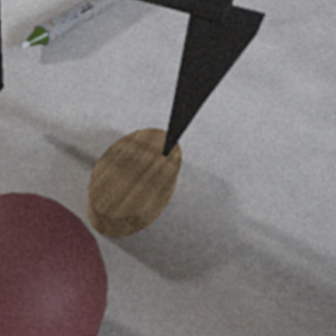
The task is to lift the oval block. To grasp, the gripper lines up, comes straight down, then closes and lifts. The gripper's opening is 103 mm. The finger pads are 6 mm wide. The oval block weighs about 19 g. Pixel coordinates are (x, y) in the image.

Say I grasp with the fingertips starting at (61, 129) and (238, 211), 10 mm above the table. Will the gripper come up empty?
No
